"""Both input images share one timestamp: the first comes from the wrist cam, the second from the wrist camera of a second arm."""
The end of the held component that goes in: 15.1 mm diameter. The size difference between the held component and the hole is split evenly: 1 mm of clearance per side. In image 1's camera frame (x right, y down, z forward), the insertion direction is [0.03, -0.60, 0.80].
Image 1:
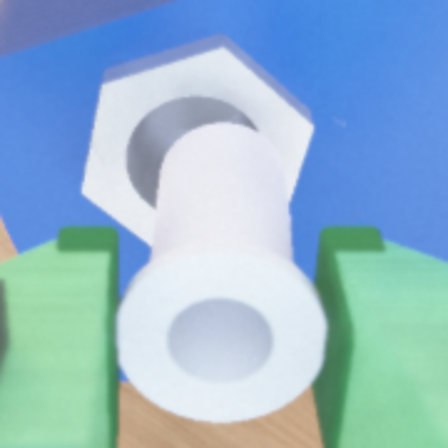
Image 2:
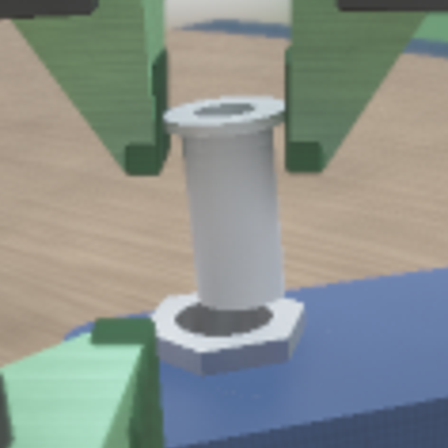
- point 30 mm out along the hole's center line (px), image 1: [197, 302]
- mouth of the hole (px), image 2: [223, 316]
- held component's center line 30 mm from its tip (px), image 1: [220, 328]
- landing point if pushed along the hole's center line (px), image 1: [221, 163]
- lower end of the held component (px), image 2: [241, 293]
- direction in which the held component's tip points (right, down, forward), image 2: [0.07, 0.88, 0.46]
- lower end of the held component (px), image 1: [222, 180]
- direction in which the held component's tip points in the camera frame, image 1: [0.07, -0.59, 0.80]
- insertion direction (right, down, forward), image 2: [0.03, 0.88, 0.47]
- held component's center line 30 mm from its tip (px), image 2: [226, 122]
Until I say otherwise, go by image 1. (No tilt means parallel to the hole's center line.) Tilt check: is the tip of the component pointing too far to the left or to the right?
right
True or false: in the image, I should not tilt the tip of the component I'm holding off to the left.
False
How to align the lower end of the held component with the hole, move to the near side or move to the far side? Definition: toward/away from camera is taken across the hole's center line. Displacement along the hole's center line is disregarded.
near side
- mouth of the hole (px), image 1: [194, 160]
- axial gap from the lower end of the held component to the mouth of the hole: 4 mm
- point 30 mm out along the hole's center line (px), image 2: [214, 148]
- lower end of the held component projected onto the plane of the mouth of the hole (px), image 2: [242, 317]
